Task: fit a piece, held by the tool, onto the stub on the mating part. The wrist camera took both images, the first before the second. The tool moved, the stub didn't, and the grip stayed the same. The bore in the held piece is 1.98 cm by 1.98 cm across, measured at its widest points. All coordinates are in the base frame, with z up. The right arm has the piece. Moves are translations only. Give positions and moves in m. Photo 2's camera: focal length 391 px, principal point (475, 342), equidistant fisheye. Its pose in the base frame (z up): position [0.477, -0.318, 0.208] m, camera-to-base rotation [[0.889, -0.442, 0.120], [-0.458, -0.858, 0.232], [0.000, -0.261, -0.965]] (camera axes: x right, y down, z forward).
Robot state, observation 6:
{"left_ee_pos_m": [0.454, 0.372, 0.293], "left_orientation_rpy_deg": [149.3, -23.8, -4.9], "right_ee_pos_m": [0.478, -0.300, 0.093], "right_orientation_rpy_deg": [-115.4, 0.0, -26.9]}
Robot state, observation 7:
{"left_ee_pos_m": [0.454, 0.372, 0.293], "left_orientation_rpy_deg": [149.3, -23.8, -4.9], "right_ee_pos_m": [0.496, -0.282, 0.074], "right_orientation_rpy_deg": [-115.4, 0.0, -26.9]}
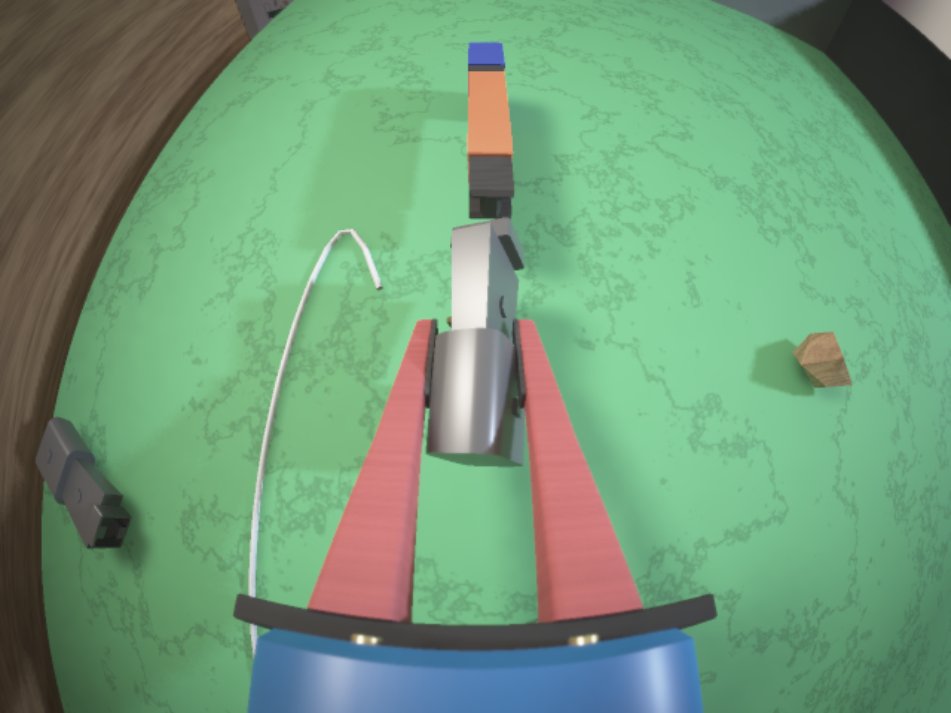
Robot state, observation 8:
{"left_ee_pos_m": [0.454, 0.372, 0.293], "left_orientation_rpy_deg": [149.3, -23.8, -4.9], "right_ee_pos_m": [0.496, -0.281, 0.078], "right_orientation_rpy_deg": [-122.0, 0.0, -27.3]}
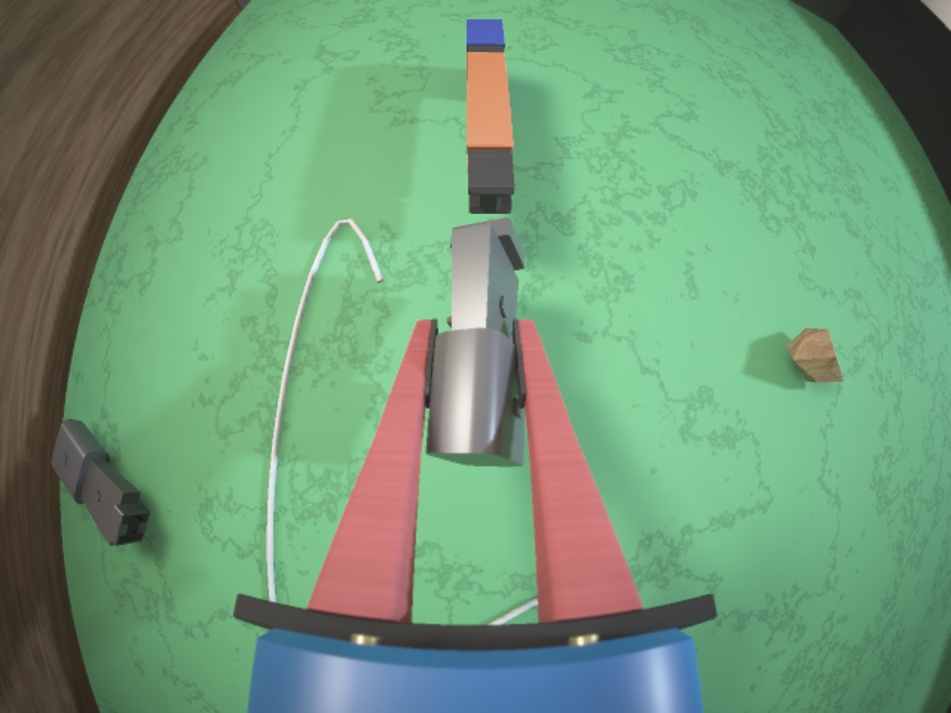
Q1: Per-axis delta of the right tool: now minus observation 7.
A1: [0.000, 0.001, 0.004]
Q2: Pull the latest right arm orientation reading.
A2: [-122.0, 0.0, -27.3]
